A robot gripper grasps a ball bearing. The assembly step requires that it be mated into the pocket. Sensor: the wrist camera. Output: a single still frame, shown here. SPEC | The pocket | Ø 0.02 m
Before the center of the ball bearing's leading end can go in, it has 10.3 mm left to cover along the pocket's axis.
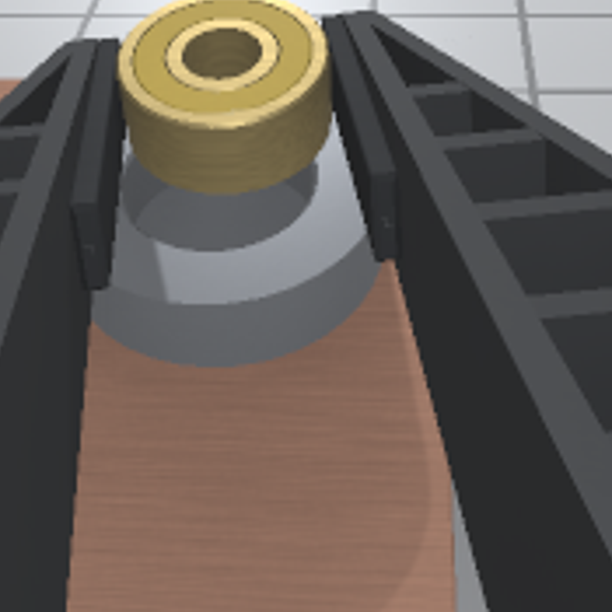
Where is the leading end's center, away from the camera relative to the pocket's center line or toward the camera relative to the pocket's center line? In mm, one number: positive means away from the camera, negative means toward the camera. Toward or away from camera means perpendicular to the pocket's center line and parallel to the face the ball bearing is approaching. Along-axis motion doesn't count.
-3

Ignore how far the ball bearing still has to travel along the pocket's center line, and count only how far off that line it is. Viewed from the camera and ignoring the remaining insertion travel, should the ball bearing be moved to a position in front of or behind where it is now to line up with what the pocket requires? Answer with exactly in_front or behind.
behind

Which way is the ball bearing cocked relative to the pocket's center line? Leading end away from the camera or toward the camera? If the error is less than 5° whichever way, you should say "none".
none
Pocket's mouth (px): [217, 177]
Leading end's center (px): [229, 120]
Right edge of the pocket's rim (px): [313, 166]
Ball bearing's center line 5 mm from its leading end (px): [225, 81]
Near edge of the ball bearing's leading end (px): [238, 193]
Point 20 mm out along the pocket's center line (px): [198, 21]
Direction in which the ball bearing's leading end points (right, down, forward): [0.08, 0.72, 0.69]
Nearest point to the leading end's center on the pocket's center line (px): [207, 101]
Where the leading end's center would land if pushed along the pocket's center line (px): [237, 197]
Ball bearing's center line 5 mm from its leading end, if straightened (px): [225, 80]
